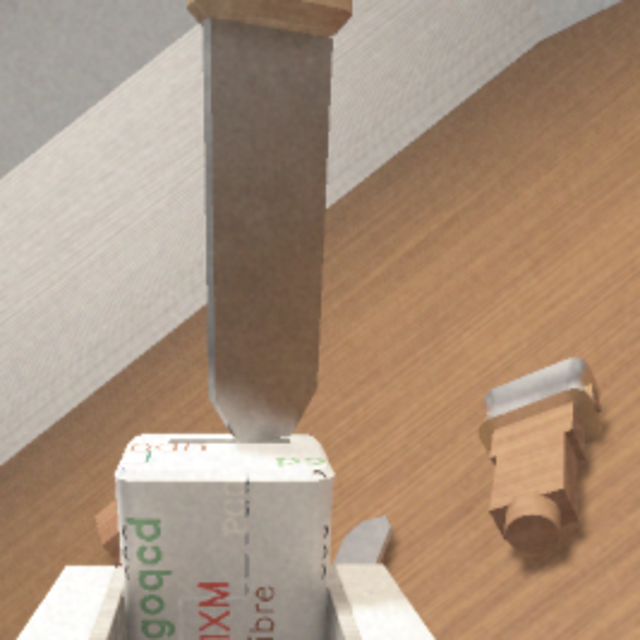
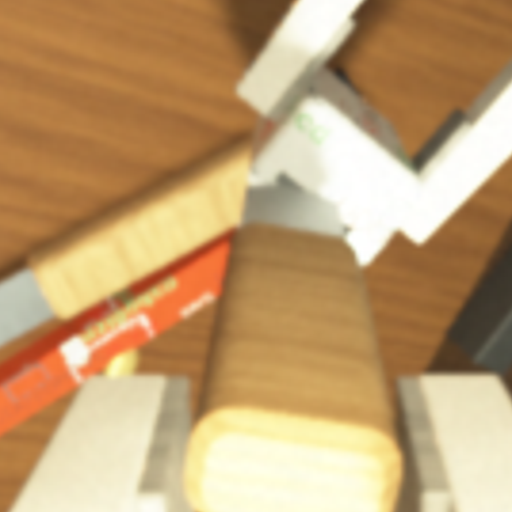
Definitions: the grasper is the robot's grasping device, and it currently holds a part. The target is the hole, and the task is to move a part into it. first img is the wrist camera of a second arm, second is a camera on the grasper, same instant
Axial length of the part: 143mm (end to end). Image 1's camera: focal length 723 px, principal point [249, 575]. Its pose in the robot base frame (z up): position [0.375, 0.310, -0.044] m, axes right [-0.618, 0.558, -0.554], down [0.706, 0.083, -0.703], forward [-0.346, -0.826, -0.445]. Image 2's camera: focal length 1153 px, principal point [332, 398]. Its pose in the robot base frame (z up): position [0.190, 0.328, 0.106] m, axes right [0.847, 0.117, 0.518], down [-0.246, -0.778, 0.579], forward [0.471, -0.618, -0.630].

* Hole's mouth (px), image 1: [229, 441]
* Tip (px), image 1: [264, 439]
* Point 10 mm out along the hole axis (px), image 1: [229, 382]
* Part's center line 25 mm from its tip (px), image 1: [266, 284]
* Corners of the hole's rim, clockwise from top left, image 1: [168, 439], [289, 438], [291, 443], [167, 443]
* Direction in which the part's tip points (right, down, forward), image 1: [-0.01, 0.91, 0.42]
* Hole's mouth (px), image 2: [314, 205]
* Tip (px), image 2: [292, 190]
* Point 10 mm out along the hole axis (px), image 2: [315, 216]
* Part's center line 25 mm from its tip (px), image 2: [292, 217]
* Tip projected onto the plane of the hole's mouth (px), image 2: [292, 190]
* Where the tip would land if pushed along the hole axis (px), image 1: [264, 440]
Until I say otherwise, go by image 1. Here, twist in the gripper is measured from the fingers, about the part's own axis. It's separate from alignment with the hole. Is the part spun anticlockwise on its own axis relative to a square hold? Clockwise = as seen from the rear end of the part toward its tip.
No
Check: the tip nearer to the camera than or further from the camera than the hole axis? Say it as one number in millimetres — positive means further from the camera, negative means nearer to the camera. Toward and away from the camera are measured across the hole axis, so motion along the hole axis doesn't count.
+1
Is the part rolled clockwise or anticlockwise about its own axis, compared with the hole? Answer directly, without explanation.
Anticlockwise
